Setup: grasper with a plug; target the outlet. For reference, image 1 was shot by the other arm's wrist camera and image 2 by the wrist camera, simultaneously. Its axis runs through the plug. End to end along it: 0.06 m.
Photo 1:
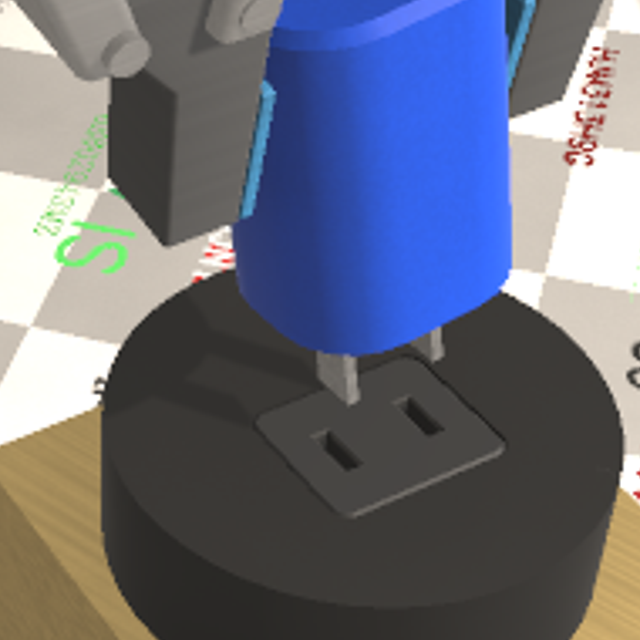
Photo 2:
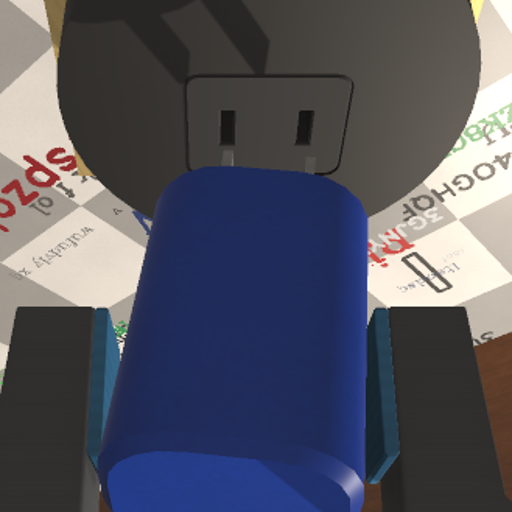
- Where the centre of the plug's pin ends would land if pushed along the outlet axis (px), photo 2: (266, 123)
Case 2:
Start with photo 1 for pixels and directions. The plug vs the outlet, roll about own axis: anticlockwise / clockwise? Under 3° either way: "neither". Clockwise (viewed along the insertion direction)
neither
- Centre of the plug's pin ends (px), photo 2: (268, 168)
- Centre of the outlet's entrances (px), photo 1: (377, 432)
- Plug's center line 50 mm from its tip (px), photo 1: (352, 36)
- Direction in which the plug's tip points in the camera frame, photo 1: [0.21, 0.76, 0.61]
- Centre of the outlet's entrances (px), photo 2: (265, 128)
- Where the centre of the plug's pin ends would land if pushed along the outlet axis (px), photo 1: (373, 427)
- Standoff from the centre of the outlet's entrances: 10.0 mm
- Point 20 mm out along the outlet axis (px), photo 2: (269, 221)
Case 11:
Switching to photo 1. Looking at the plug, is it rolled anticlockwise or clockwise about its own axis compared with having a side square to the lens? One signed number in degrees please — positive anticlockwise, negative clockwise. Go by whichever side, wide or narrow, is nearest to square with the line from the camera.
+33.2
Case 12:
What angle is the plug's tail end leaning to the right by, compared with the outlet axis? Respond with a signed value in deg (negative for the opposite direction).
-8.7
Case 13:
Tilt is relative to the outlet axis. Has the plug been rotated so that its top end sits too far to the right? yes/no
no
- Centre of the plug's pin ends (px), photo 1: (380, 370)
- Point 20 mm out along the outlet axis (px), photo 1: (392, 315)
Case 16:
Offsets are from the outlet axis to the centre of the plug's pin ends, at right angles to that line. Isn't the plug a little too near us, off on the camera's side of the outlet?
No
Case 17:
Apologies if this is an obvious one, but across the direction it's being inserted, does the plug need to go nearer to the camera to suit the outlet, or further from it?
nearer
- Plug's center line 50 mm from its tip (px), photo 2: (236, 436)
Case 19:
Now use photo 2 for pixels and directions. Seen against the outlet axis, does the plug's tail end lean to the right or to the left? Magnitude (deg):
Left, 6.2°
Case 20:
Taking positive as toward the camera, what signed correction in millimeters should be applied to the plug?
-1.1 mm
